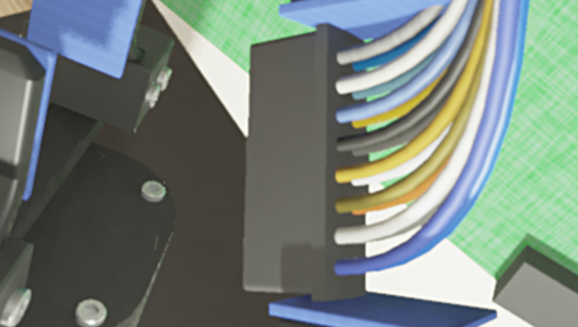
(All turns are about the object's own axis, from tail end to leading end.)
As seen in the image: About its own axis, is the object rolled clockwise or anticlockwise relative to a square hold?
Clockwise

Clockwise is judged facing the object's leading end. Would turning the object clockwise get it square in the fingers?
Yes

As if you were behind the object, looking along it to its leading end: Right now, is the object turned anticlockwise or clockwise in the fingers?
Clockwise
